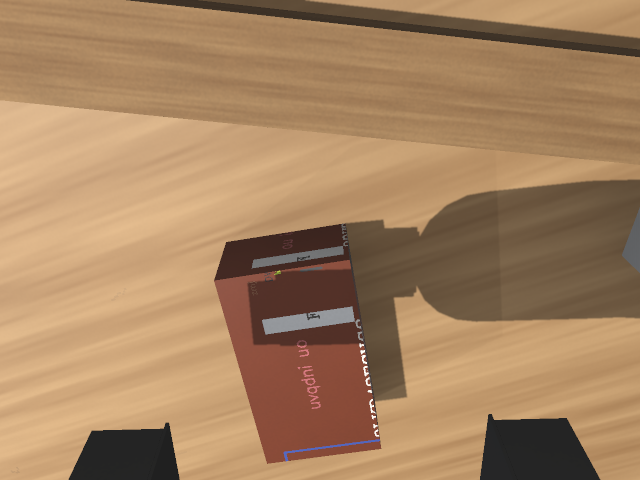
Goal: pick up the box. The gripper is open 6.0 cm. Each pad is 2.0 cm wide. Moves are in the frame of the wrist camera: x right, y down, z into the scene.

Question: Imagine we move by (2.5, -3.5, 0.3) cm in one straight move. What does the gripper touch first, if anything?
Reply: Nothing

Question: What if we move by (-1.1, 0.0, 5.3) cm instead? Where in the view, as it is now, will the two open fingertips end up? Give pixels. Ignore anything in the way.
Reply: (184, 389) and (392, 383)
